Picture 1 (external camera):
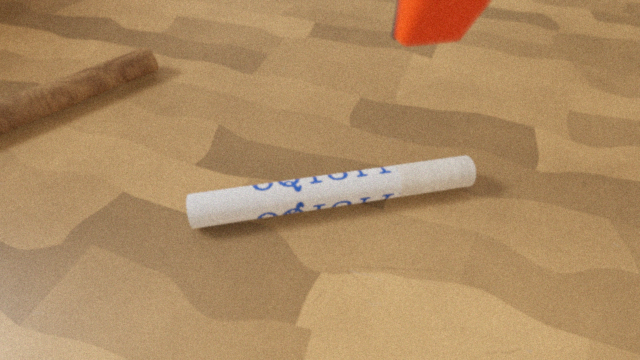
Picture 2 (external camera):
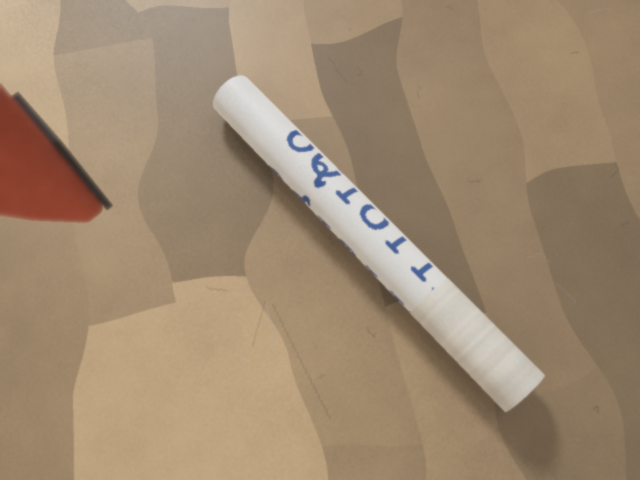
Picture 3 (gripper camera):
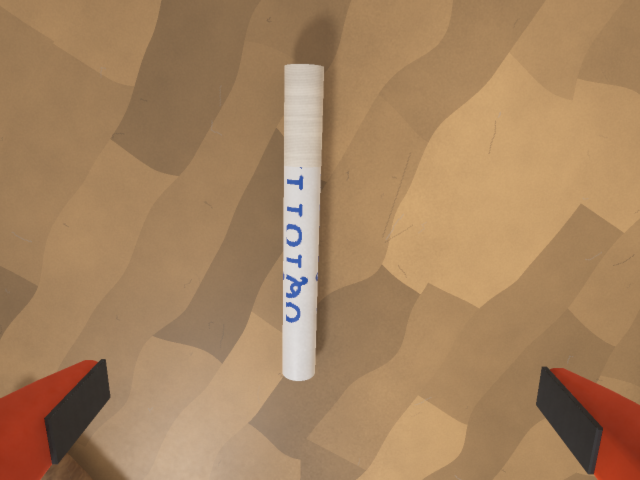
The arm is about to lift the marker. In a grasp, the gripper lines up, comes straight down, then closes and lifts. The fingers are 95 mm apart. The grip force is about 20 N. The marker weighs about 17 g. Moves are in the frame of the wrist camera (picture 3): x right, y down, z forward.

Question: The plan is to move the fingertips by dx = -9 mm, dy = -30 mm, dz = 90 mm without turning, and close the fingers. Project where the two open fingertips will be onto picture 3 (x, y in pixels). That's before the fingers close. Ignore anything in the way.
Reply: (190, 241) and (412, 244)

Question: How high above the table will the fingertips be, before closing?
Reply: 19 mm

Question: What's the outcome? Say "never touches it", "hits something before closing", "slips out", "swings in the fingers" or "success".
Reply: never touches it

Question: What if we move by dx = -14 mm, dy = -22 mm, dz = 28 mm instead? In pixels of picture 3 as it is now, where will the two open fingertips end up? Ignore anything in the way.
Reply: (105, 269) and (439, 274)

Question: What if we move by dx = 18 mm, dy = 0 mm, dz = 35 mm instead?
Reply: (225, 341) and (540, 346)
